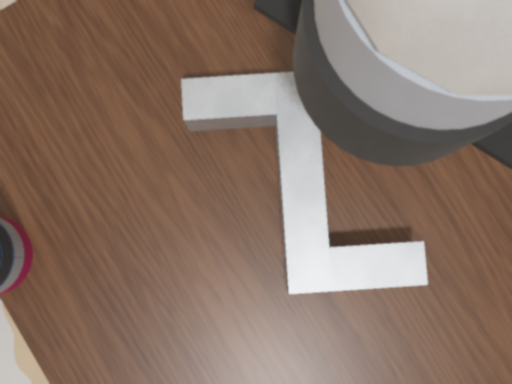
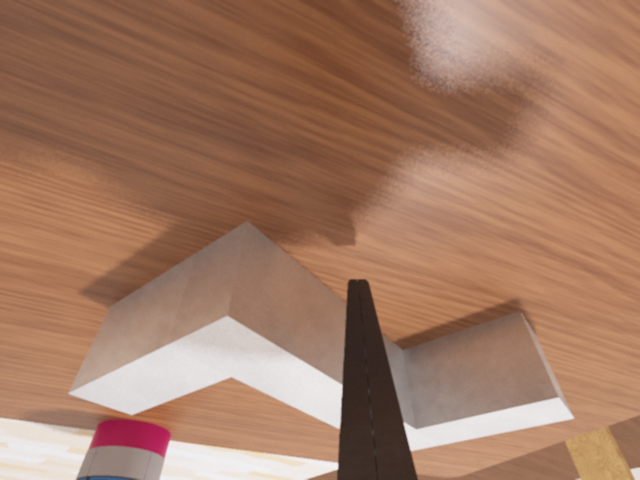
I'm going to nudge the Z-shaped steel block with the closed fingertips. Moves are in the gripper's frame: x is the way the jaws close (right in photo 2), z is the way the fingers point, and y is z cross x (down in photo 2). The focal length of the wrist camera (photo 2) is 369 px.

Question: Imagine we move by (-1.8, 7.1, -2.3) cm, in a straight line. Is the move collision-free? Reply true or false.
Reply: false
